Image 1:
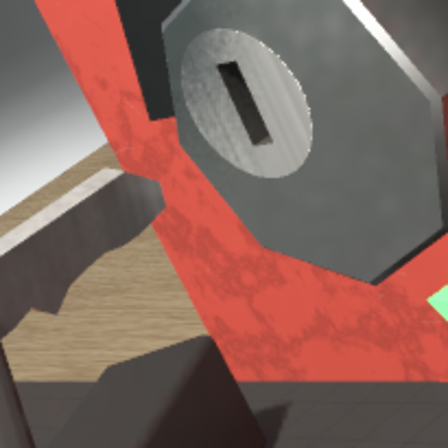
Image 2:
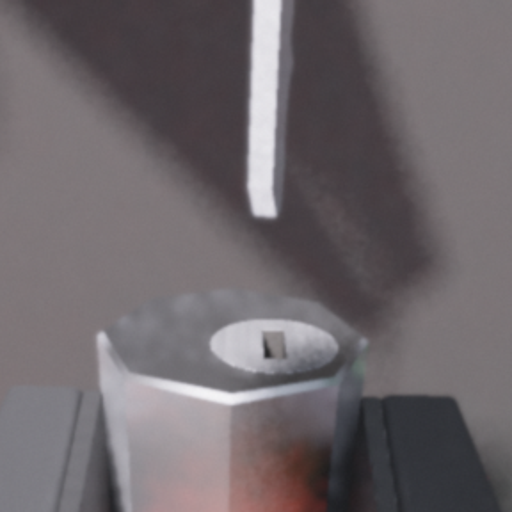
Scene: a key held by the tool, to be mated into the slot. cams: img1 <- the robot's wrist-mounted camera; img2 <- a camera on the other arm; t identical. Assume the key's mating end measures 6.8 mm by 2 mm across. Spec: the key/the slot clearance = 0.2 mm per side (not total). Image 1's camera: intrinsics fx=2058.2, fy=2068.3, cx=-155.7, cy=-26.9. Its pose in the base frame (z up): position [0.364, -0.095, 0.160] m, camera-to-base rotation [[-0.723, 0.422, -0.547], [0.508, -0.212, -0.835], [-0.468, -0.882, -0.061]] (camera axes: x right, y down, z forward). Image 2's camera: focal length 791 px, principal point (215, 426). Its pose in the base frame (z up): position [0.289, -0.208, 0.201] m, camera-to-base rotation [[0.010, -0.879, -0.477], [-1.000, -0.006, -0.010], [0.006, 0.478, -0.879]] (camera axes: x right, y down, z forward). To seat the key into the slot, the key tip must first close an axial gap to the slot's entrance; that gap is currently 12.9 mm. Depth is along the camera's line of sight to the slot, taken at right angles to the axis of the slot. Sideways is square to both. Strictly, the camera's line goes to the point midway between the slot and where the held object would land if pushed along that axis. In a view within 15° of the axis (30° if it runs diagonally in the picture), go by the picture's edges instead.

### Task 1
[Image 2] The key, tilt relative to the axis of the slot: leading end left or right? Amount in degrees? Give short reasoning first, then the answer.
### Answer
Leading end at (267, 212)
10 mm back along its center line: (272, 98)
If it were straight, that would be at (272, 98)
The difference has a component of 0.0 px left
At about 11.44 px/mm, that's 0.0 / 11.44 = 0.0 mm
Its tail end leans asin(0.0 / 10) = 0° that way
=> 0°
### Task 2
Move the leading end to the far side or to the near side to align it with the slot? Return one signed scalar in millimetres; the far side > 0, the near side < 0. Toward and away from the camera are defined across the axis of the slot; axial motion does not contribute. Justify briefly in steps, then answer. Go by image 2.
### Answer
Image 2: leading end at (267, 212), slot at (274, 344)
Image 1: leading end at (152, 192), slot at (245, 103)
Let g be the gap along the axis, d the offset away from image 2's camera, and s the offset to the right in image 2
s ≈ -1.3 mm
In image 2 it looks 12.3 mm out along the axis: 0.91 g + 0.41 d = 12.3
In image 1 it looks 1.5 mm across the axis (down is positive): 0.95 d - 0.32 s = 1.5
Solving: g = 13.0 mm, d = 1.1 mm
=> -1.1
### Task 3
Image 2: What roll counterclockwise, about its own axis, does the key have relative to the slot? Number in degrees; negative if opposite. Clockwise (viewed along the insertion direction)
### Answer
-15
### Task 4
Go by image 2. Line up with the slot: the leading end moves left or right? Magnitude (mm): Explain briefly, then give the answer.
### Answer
Leading end at (267, 212), slot at (274, 344)
Gap along the axis ≈ 12.9 mm
Pushed straight in, it lands at (261, 339)
Its miss has a component of 12.4 px left
Scale that way ≈ 9.87 px/mm
Offset = 12.4 / 9.87 = 1.3 mm
=> right, 1.3 mm
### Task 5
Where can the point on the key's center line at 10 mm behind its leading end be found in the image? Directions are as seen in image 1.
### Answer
(61, 256)
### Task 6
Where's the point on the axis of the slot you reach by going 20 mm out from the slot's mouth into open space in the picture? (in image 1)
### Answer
(71, 222)
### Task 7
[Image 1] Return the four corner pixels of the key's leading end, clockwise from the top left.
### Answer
(139, 178), (159, 181), (166, 206), (146, 202)
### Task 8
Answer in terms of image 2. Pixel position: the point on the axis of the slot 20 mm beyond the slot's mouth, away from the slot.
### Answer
(285, 136)
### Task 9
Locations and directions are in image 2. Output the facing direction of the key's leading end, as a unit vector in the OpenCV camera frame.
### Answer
[-0.01, 0.86, 0.50]
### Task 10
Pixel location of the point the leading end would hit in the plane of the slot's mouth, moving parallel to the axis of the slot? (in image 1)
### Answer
(262, 116)
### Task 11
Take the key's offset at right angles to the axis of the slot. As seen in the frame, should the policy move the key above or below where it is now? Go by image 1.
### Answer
Above
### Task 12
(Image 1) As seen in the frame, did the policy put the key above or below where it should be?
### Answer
Below
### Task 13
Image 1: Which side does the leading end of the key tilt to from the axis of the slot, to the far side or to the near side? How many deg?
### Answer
0°
